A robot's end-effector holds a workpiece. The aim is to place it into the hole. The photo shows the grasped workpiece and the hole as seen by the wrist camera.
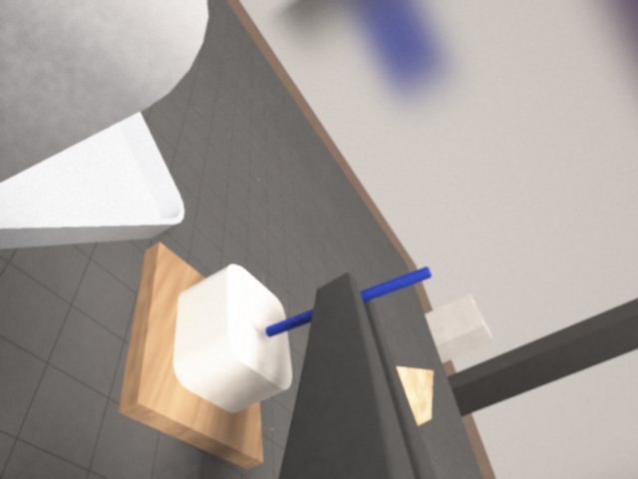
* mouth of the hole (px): (254, 324)
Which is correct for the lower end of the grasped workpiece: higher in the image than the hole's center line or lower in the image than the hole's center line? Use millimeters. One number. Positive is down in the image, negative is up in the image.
+4.7
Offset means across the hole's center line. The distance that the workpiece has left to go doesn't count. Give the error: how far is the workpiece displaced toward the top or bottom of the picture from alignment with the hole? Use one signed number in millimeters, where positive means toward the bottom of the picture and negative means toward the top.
+4.7 mm
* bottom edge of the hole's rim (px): (257, 329)
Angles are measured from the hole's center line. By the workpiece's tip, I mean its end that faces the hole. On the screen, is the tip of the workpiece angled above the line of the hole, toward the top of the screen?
Yes
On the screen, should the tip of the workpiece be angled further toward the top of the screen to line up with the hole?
No
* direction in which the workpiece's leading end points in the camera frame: [-0.90, 0.37, 0.22]
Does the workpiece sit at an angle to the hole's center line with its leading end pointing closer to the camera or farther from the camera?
closer
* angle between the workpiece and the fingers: 90°
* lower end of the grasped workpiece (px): (266, 332)
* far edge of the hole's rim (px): (257, 323)
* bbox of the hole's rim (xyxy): [251, 318, 258, 329]
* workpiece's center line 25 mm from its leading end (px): (329, 309)
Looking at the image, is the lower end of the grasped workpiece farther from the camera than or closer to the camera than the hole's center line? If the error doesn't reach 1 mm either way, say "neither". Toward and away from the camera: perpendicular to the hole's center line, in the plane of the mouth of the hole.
closer
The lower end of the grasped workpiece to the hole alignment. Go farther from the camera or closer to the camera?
farther
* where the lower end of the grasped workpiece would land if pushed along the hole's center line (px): (252, 339)
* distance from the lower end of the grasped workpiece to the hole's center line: 8.5 mm
